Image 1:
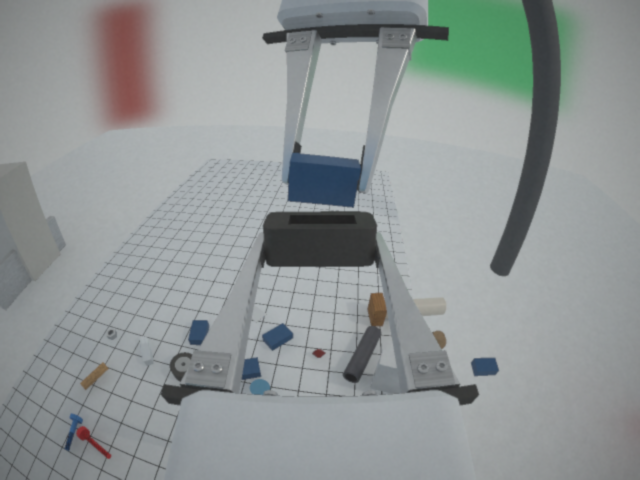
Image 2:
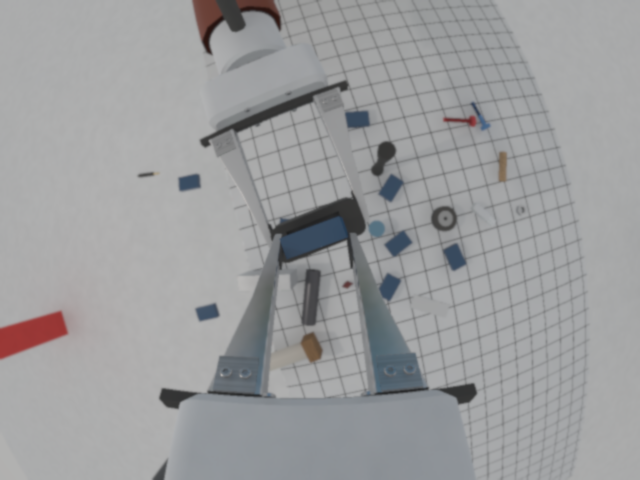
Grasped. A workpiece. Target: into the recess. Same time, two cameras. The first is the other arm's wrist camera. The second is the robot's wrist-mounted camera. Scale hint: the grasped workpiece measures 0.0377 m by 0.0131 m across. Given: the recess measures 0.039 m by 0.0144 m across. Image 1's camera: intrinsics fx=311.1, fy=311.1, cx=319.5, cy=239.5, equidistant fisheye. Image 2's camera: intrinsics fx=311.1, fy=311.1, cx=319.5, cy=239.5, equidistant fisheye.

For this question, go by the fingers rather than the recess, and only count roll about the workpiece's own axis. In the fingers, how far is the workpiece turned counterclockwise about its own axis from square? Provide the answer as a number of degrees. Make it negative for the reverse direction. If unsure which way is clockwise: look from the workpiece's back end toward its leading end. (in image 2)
19
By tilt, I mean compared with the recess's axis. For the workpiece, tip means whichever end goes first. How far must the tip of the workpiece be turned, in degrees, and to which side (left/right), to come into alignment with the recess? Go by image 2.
9 degrees, left
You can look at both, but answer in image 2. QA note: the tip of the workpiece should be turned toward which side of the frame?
Left
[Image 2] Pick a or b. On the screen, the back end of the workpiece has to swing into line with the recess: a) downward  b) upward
a
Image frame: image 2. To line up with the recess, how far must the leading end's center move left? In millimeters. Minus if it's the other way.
2
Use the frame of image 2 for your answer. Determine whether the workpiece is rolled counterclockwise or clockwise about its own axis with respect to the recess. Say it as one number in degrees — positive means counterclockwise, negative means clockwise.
-1
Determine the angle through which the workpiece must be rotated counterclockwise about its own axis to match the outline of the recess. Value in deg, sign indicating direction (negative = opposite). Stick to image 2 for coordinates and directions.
1
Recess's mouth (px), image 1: [322, 219]
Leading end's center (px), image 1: [321, 199]
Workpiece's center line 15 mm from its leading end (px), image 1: [323, 175]
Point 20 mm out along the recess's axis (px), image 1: [322, 186]
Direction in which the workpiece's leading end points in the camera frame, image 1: [-0.10, 0.80, 0.60]
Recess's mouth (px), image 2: [315, 231]
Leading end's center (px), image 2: [318, 237]
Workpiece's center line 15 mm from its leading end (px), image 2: [315, 237]
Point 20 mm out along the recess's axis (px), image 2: [316, 235]
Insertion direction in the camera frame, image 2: [-0.02, -0.17, 0.98]
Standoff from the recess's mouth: 12 mm
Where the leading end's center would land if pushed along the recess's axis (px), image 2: [318, 234]
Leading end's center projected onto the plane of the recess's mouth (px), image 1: [321, 217]
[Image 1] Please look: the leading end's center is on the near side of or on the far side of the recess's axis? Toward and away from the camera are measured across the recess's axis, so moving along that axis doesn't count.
Far side
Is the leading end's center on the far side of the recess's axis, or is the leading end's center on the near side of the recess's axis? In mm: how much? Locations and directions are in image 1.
3 mm to the far side
